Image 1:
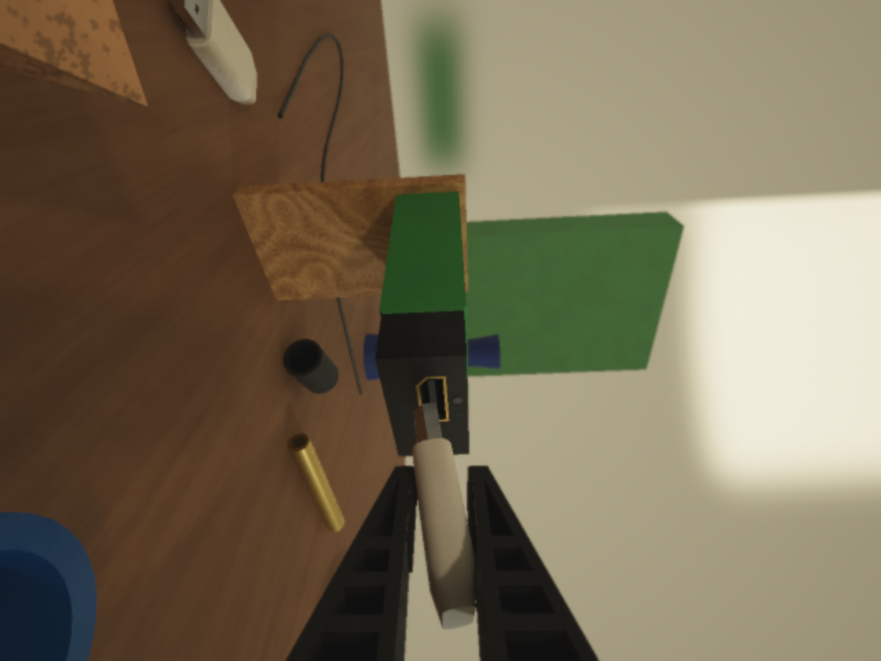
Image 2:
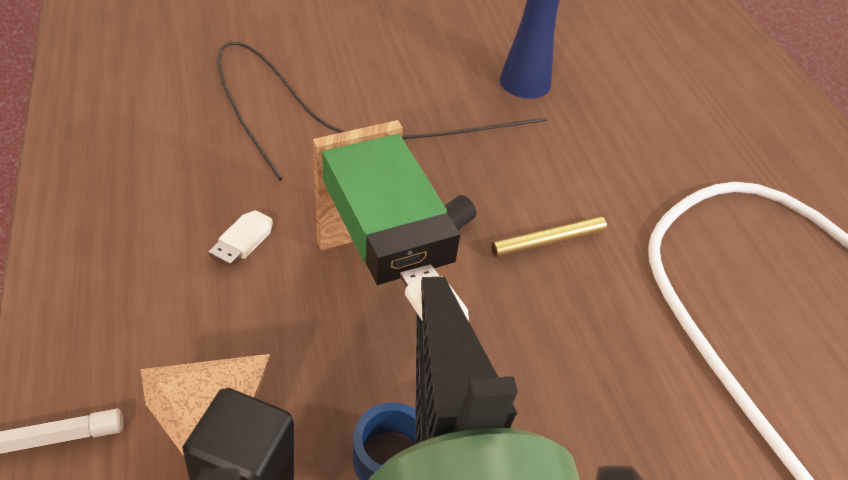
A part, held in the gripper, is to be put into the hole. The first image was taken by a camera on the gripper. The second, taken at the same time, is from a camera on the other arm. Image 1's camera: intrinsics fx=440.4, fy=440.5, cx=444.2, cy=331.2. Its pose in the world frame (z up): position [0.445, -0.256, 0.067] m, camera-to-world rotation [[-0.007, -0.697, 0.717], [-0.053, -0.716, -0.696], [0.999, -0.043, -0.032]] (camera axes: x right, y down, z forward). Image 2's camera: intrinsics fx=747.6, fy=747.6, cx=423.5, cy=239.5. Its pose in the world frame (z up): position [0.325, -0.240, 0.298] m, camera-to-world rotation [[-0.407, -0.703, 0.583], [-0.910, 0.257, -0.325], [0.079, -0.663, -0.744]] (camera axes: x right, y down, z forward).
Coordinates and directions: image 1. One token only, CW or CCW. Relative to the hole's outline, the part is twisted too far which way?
CW
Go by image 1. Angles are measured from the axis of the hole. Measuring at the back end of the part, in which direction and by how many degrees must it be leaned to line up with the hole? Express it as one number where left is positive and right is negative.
+10°
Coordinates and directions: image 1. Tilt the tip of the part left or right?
Right
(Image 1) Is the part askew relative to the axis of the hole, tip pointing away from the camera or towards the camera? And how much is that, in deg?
0 deg
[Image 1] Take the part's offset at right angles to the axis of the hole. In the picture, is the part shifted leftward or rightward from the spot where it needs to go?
It's shifted leftward.
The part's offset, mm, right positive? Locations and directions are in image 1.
-1.5 mm
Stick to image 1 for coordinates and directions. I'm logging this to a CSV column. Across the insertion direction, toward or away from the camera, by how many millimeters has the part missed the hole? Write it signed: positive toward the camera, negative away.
-0.8
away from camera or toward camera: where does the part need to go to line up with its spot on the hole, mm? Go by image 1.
toward camera, 0.8 mm
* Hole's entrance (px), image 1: x=432, y=400
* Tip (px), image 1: x=425, y=422
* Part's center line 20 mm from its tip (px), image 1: x=441, y=517
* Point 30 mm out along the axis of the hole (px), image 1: x=430, y=544
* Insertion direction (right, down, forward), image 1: [-0.01, -0.70, 0.72]
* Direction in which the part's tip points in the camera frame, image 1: [-0.17, -0.69, 0.70]
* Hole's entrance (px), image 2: x=408, y=260
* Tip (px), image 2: x=414, y=272
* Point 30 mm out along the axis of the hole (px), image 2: x=439, y=315
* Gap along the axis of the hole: 5.3 mm
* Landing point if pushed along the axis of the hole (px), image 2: x=409, y=262
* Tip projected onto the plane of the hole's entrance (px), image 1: x=425, y=402
